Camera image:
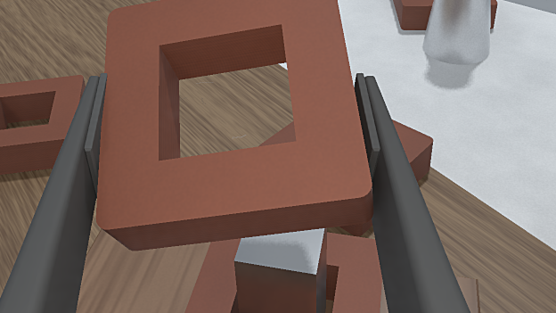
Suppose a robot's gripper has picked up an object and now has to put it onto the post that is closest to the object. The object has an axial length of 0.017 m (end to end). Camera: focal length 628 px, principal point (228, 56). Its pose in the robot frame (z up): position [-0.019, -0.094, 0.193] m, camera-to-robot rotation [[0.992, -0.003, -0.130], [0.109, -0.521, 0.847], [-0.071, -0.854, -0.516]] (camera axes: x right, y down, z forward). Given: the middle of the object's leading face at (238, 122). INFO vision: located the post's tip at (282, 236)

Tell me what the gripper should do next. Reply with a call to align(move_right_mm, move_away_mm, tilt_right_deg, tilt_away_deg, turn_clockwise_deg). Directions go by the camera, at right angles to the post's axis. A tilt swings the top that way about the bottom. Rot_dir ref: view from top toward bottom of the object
align(9.6, 2.8, 9, 27, 14)

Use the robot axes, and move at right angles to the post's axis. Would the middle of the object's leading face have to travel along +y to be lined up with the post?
Yes

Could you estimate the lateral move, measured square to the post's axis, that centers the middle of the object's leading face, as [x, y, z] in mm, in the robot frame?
[9.3, 3.7, 0.0]

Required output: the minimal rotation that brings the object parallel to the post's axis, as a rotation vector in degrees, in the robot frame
[-27, 6, 0]

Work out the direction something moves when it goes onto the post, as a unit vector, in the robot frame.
[0.00, 0.00, -1.00]

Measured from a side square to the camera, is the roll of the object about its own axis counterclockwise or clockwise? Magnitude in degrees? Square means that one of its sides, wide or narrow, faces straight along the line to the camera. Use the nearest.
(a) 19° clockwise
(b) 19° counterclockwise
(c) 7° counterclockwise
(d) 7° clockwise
a
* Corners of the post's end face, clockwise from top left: (252, 202), (327, 213), (316, 274), (234, 260)
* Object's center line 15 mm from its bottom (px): (224, 93)
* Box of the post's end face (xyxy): [234, 202, 327, 274]
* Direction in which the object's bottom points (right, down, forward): [0.22, 0.52, 0.83]
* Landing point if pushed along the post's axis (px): (247, 245)
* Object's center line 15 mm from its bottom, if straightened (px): (234, 69)
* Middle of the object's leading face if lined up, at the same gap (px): (277, 113)
